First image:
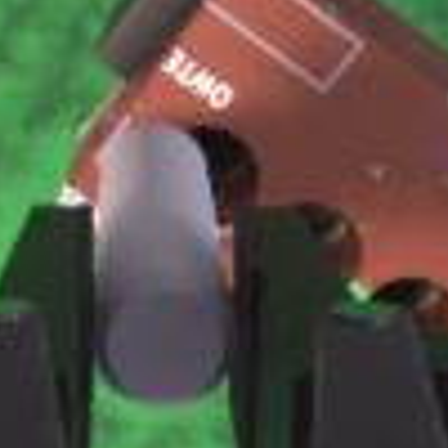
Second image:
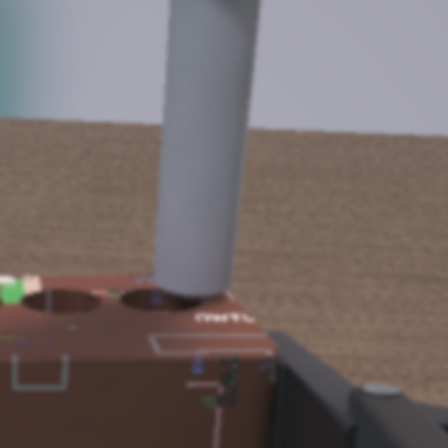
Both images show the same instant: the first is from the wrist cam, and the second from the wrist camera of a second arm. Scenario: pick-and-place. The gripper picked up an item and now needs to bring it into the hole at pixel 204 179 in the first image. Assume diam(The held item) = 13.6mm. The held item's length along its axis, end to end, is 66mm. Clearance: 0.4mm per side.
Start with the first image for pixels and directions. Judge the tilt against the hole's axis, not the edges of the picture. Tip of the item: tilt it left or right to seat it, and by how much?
Right by 4°
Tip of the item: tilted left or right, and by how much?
Left by 4°
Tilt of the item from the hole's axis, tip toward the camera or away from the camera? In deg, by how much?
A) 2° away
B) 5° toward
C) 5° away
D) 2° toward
C
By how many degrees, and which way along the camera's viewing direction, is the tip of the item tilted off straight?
5° away from the camera
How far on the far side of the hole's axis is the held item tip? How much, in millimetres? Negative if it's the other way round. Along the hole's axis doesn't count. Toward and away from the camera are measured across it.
0
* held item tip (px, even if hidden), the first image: x=153, y=172
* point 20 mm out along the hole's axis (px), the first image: x=198, y=233
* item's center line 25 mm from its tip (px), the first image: x=156, y=225
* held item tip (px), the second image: x=192, y=287
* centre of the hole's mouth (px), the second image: x=160, y=299
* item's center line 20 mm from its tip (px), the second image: x=201, y=175
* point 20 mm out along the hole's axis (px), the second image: x=166, y=183
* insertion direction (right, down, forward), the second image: [-0.01, 0.93, 0.36]
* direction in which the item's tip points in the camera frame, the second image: [0.00, 0.89, 0.46]
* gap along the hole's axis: 1 mm
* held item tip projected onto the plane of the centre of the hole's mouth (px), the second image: x=191, y=294
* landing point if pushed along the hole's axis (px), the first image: x=153, y=169
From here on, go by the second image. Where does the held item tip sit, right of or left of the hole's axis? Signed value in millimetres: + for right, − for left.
5
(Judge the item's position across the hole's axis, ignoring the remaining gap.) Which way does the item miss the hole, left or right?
right
